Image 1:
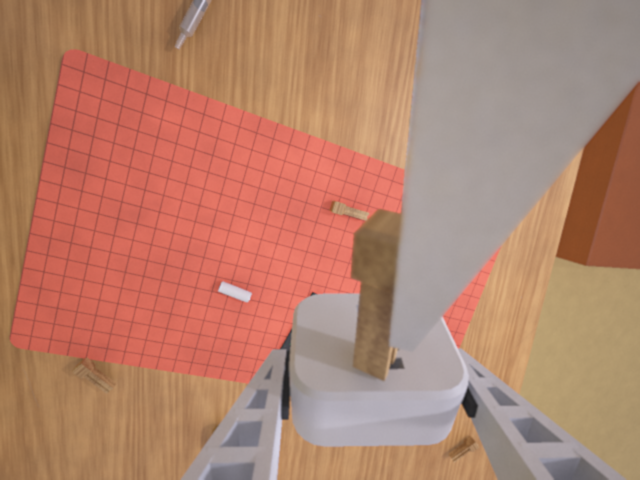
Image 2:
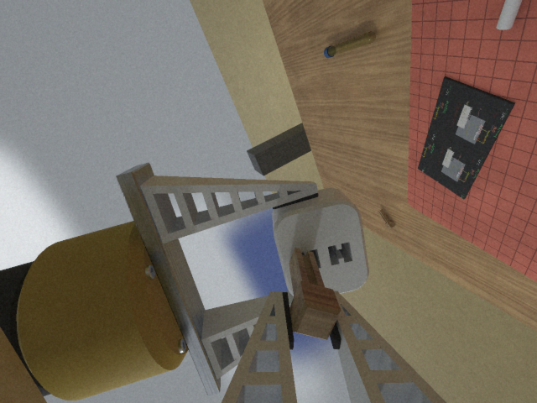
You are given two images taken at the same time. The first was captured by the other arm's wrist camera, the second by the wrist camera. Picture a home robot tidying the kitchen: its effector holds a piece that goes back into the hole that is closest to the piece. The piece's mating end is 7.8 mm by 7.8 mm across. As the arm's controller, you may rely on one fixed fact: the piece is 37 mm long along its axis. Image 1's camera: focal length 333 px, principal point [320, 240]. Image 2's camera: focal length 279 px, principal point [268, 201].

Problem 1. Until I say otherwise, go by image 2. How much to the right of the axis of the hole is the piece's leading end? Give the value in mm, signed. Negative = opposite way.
-3
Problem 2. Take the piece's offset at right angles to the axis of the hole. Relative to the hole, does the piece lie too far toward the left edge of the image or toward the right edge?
It lies too far toward the left edge.
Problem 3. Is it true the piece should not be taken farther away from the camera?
No
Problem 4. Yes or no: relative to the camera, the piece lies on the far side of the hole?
No
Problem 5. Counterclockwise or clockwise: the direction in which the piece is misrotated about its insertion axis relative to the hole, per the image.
clockwise
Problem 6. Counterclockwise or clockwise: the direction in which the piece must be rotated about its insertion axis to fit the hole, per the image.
counterclockwise
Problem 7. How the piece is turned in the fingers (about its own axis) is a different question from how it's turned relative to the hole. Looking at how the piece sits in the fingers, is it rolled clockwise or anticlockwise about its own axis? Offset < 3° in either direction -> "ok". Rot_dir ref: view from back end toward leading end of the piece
Clockwise
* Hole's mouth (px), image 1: [382, 354]
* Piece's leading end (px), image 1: [374, 361]
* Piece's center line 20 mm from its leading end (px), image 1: [383, 296]
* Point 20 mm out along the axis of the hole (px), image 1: [392, 290]
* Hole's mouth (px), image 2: [308, 260]
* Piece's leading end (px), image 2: [300, 257]
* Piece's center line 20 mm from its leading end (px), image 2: [307, 287]
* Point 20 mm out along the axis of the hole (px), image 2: [317, 290]
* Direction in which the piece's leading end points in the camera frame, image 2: [-0.01, -0.31, 0.95]
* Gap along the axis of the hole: 1 mm
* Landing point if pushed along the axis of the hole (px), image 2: [300, 257]
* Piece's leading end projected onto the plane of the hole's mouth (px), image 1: [374, 363]
